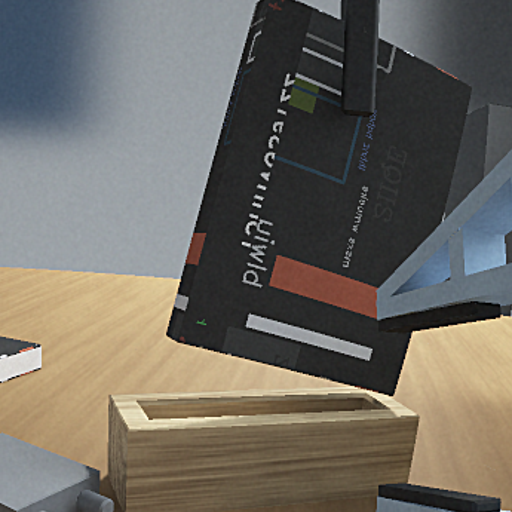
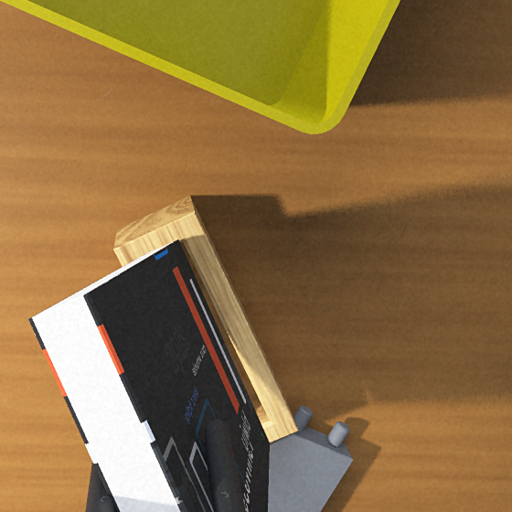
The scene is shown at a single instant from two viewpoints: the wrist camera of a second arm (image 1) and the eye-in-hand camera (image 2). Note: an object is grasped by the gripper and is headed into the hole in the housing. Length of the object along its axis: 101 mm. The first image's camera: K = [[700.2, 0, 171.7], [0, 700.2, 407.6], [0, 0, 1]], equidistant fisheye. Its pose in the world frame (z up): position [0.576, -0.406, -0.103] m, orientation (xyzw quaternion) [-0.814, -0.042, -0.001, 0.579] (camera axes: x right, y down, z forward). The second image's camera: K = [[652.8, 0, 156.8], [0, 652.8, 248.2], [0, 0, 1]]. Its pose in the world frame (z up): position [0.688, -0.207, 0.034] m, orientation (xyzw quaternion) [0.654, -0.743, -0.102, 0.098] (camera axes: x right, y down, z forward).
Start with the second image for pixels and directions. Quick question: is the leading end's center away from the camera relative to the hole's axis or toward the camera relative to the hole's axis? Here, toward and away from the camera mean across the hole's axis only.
toward
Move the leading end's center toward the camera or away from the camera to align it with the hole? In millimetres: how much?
4.3 mm away
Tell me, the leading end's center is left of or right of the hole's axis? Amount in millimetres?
1.0 mm left
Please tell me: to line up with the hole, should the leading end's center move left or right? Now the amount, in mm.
1.0 mm right
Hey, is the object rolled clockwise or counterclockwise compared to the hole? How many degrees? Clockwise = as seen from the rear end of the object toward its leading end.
0 deg
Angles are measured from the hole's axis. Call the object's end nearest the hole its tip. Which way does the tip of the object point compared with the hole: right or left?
Right
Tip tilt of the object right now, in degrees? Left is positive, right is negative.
-9°
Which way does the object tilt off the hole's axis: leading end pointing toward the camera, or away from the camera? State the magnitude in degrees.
12 deg away
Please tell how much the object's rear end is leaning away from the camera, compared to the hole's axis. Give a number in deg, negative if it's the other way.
-12
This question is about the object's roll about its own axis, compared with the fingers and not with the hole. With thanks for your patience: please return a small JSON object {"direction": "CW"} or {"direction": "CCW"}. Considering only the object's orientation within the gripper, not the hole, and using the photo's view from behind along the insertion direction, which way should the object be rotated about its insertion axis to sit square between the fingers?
{"direction": "CW"}
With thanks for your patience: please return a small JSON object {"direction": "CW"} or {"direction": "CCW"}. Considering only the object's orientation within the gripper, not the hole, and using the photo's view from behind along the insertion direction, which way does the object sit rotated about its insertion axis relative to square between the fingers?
{"direction": "CCW"}
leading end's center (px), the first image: (285, 367)
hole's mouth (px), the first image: (267, 404)
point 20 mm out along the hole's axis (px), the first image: (273, 337)
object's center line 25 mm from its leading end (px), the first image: (309, 283)
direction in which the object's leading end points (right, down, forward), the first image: [-0.26, 0.95, 0.17]
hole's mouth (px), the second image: (210, 344)
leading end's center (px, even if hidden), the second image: (207, 347)
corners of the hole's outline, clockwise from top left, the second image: (145, 260), (183, 242), (270, 422), (234, 437)
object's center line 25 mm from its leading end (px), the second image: (198, 370)
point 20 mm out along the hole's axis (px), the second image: (216, 372)
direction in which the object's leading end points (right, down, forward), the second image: [0.18, -0.10, 0.98]
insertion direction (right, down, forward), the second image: [-0.01, -0.28, 0.96]
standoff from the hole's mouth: 11.1 mm
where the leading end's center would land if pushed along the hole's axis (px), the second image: (204, 333)
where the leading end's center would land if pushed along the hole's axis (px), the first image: (281, 404)
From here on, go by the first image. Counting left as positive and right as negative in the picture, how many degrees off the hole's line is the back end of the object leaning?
-10°
